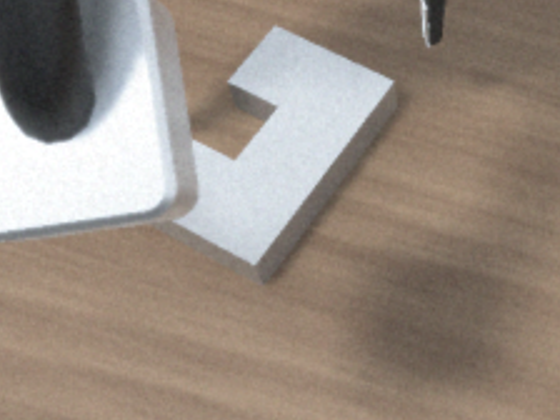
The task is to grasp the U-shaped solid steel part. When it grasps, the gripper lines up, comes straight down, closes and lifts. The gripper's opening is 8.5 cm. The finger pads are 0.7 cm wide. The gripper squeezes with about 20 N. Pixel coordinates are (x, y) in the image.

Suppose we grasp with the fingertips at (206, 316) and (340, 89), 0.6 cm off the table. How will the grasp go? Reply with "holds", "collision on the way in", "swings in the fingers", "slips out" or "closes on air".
collision on the way in
